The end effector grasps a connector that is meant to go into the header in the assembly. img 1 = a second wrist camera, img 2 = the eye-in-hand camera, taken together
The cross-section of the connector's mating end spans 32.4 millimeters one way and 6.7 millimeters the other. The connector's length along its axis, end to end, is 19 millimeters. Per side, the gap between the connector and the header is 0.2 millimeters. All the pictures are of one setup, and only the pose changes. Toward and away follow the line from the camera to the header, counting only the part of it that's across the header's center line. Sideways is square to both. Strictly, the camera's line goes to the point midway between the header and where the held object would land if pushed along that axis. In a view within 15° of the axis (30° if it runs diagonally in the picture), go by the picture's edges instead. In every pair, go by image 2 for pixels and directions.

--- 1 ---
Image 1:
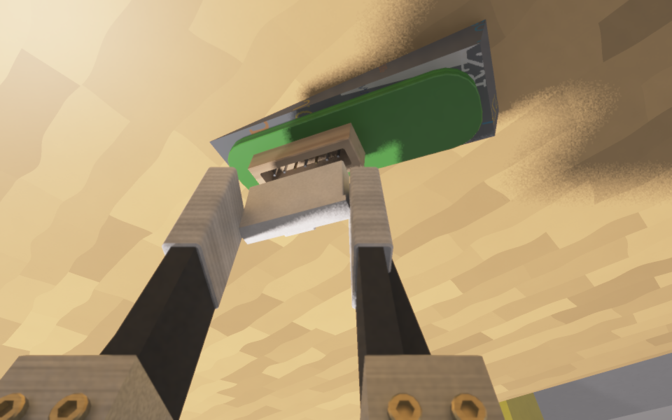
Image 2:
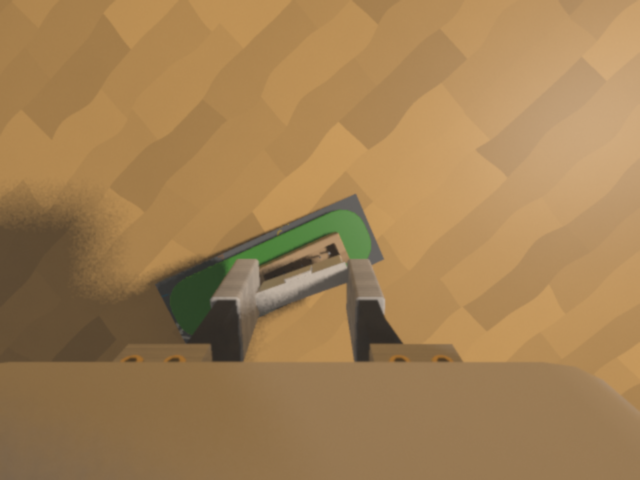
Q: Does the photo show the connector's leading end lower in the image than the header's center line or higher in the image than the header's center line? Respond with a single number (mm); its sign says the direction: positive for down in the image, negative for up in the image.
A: 2.4

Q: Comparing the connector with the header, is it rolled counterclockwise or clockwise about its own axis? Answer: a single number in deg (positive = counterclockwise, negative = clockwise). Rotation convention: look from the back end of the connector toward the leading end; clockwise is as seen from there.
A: -4

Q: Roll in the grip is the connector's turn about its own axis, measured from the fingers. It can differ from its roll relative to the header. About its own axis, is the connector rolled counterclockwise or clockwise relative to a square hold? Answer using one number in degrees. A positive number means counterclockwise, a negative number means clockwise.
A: 20

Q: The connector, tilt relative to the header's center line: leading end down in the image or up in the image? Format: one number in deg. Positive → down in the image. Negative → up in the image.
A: -2

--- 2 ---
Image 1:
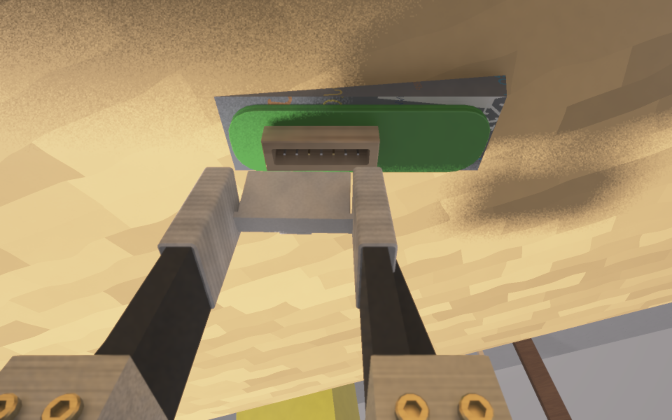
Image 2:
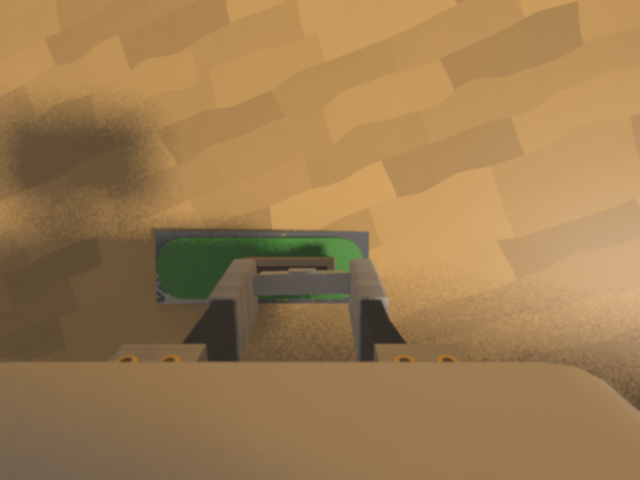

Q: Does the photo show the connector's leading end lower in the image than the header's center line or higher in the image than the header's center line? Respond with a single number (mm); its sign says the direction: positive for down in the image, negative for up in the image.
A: 0.4

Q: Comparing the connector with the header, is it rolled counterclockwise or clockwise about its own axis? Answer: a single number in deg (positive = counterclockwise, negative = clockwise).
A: 1

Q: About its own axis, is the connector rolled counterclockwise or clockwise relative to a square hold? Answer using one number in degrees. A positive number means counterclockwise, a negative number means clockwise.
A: 1

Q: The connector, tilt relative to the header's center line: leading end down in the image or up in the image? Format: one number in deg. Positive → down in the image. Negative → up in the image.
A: 4

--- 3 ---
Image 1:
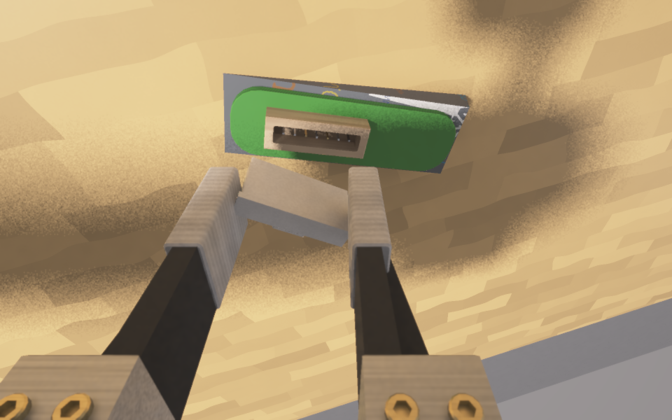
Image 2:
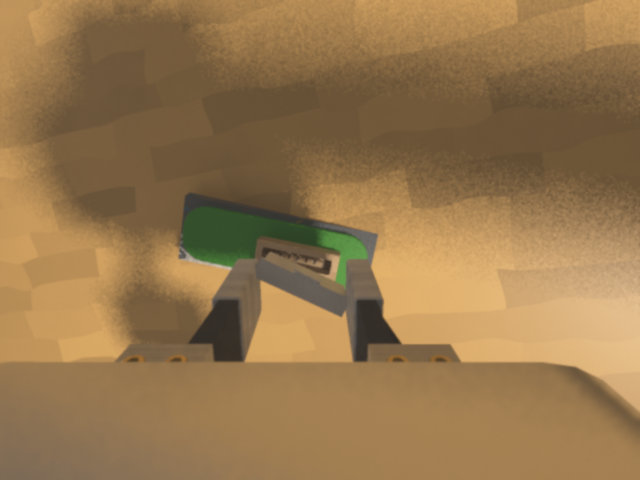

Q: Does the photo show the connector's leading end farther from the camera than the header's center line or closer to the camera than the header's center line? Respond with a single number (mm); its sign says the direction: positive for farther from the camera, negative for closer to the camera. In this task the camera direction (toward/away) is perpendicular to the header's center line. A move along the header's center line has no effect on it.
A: -4.2

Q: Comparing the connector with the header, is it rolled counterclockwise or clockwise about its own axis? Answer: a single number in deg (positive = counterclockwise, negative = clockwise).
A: -15

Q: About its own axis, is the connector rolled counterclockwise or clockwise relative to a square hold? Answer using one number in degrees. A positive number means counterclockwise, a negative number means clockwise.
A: -25

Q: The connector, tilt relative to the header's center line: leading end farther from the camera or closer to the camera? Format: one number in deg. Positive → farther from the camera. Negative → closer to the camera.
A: 6
